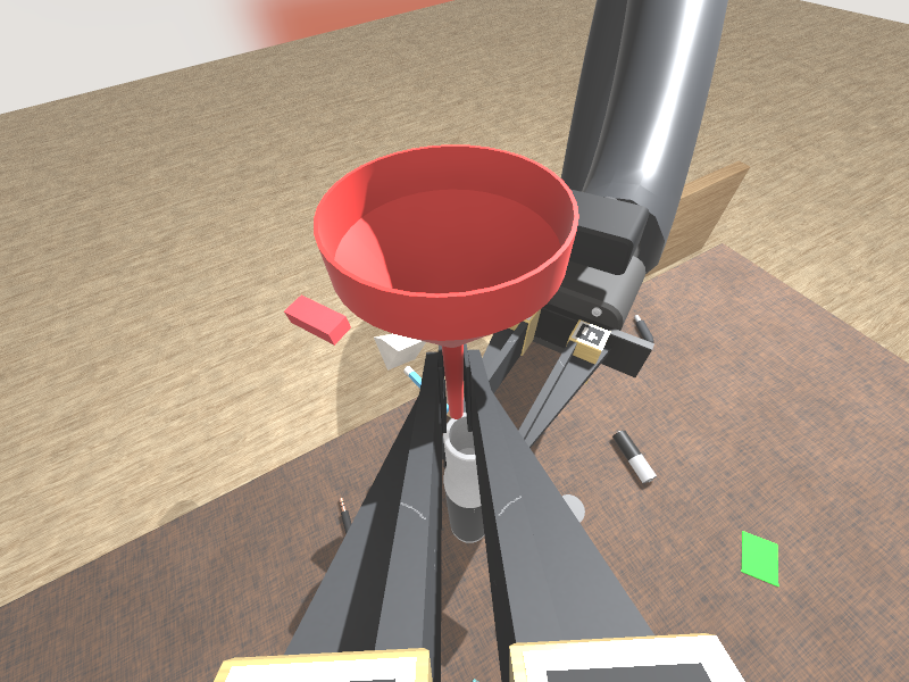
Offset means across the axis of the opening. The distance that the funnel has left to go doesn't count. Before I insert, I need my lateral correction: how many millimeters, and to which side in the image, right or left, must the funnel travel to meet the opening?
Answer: 4.5 mm, right
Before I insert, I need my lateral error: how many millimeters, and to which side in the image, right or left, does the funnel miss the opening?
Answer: 4.5 mm, left
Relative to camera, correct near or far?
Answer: Near
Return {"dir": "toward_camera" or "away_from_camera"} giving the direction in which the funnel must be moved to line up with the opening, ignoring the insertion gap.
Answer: {"dir": "toward_camera"}
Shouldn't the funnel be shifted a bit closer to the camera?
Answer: Yes
